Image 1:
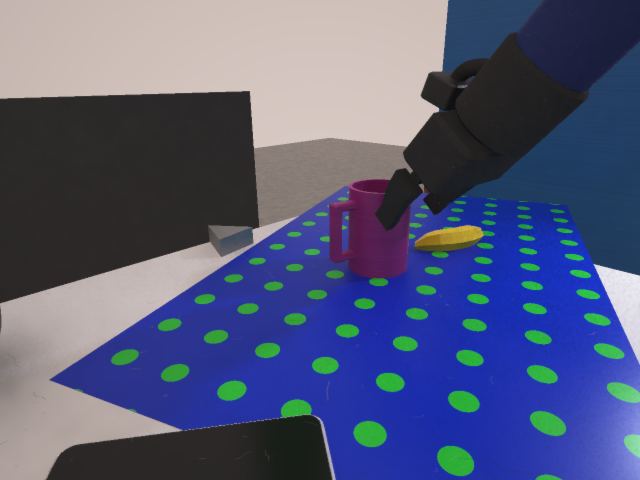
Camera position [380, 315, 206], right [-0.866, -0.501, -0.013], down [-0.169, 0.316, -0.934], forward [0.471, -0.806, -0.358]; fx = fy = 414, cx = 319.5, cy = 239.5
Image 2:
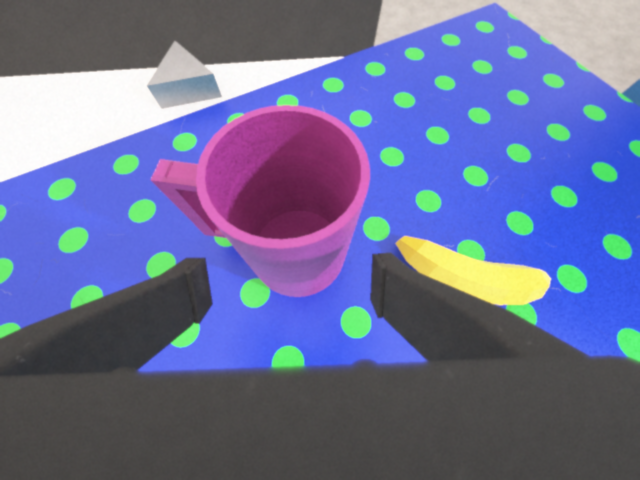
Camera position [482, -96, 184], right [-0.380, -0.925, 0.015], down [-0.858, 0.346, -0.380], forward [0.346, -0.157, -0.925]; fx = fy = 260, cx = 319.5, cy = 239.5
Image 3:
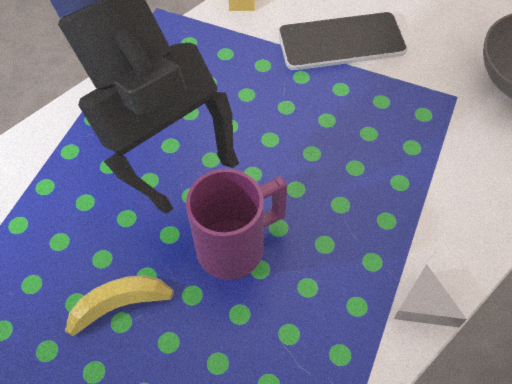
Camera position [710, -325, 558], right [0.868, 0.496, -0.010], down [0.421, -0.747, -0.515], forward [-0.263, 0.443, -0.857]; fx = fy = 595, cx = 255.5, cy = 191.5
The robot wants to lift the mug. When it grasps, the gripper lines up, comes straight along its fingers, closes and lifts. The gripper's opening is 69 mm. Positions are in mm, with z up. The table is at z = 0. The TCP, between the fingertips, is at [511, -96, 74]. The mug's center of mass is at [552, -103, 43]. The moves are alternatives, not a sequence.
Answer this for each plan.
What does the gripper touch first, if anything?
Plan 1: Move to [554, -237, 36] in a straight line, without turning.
The mug
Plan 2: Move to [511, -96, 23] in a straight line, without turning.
Nothing
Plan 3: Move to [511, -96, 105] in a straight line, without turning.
Nothing
